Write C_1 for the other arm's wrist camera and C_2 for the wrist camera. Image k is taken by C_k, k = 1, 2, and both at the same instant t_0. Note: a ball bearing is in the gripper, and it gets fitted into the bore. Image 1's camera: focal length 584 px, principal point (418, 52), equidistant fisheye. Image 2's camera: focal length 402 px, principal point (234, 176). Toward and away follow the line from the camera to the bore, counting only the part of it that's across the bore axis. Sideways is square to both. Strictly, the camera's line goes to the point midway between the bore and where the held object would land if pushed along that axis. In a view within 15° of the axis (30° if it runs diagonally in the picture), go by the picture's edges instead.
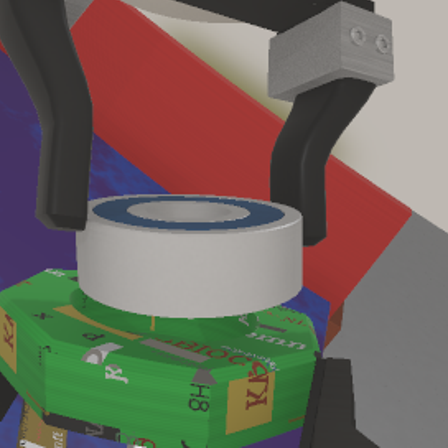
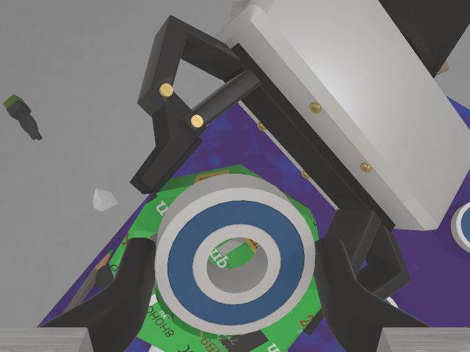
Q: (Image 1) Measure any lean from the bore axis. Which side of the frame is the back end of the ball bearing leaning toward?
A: Left

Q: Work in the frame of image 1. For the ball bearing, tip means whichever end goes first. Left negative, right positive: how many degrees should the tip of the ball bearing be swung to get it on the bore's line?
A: -7.3°

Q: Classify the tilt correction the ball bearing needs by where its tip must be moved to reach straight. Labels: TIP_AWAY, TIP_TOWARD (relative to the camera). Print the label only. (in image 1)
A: TIP_TOWARD

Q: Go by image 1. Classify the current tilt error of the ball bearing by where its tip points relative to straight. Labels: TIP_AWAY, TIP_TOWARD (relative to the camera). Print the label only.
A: TIP_AWAY

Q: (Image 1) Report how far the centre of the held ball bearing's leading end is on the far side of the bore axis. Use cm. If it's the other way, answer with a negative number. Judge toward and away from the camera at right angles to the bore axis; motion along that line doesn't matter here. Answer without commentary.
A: -2.3

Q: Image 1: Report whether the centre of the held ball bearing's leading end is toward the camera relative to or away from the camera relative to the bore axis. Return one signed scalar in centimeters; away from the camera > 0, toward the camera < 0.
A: -2.3
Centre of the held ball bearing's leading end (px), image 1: (190, 280)
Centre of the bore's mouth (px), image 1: (164, 308)
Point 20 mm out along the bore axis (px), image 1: (171, 229)
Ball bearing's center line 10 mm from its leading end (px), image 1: (188, 232)
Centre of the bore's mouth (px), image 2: (218, 284)
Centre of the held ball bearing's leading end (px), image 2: (230, 243)
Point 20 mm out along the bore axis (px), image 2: (215, 318)
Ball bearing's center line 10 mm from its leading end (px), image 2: (235, 258)
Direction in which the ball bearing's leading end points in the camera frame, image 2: [-0.14, -0.27, 0.95]
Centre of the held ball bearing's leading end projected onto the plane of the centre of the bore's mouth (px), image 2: (231, 226)
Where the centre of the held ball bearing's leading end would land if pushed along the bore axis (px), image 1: (185, 341)

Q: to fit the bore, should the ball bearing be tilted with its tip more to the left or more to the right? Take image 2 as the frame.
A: right

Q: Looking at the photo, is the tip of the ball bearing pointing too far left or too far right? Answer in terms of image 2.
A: It's pointing too far left.

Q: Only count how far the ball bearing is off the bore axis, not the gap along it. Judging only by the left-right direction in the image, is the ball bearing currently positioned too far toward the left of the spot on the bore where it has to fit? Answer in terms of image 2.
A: No

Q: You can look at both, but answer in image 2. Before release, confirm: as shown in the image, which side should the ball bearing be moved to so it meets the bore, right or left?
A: Left
